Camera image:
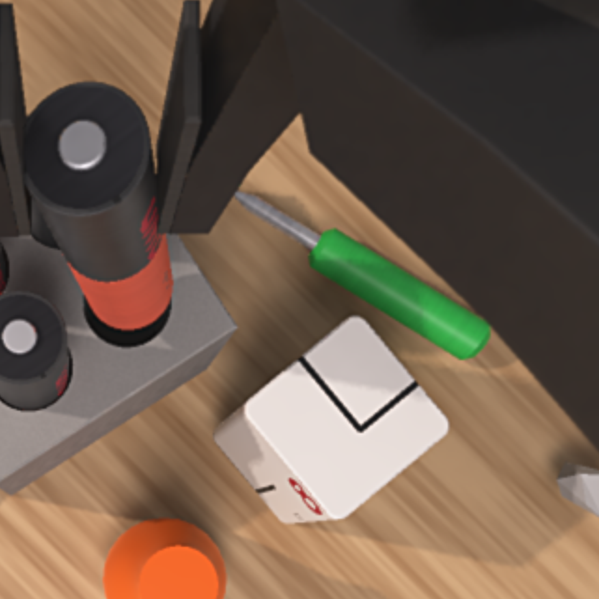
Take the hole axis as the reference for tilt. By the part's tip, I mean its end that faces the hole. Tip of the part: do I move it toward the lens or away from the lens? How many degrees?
Toward the lens, 2°
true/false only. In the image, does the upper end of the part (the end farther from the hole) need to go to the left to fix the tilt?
false
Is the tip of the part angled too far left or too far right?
Too far right
